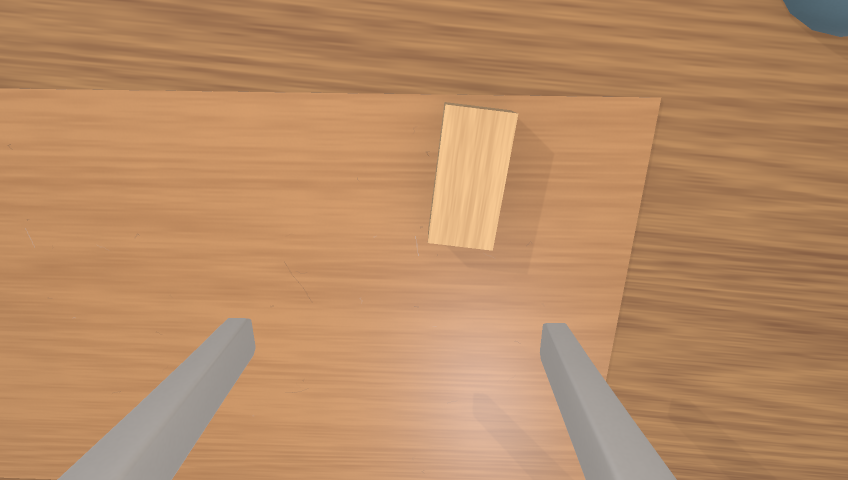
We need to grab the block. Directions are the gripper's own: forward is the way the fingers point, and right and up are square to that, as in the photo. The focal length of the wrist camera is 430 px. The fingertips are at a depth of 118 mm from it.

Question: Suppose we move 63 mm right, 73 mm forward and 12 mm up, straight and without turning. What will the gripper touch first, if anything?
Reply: The block

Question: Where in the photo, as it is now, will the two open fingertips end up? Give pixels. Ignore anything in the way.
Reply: (465, 216) and (655, 218)
